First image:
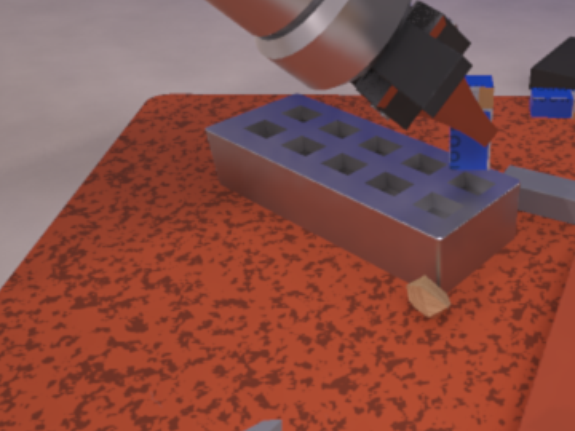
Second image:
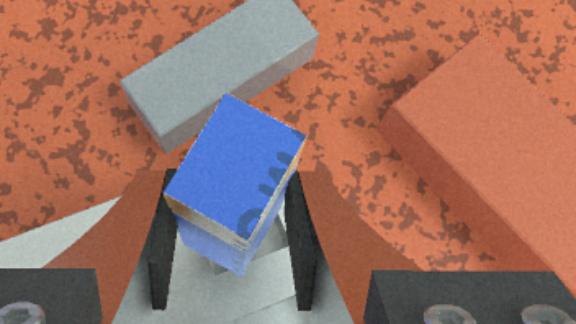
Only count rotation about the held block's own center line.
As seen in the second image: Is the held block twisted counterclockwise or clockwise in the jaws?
clockwise

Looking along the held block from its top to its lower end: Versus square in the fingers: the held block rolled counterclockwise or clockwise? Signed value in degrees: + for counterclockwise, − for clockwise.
-29.3

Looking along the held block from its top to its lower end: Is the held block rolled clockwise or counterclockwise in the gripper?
clockwise

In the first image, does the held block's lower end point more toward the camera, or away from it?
away

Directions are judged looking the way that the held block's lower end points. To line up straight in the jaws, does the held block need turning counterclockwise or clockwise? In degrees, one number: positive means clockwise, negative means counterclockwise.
-29.3
